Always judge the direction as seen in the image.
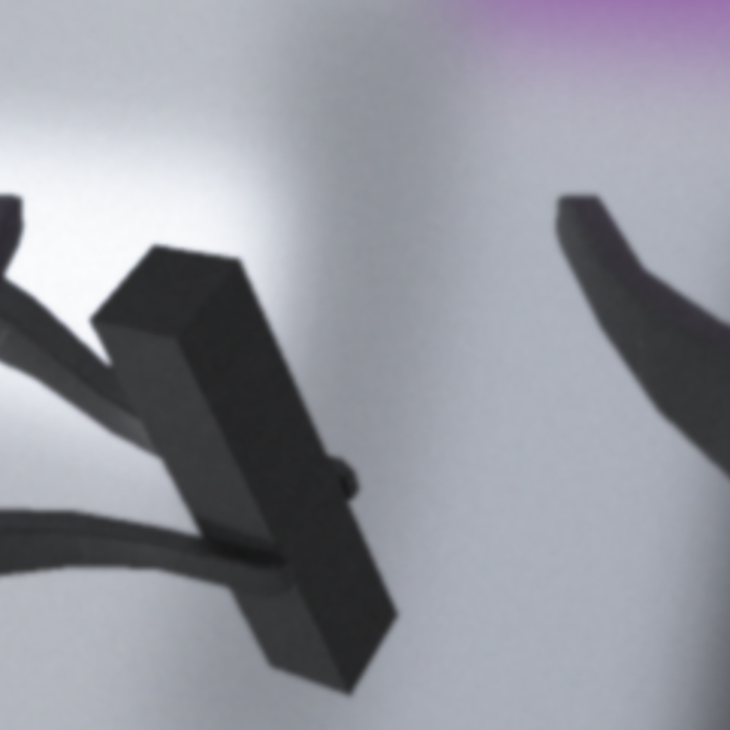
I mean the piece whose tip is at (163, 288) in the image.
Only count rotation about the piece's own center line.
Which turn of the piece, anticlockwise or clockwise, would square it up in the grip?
anticlockwise
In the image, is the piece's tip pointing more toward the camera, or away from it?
toward
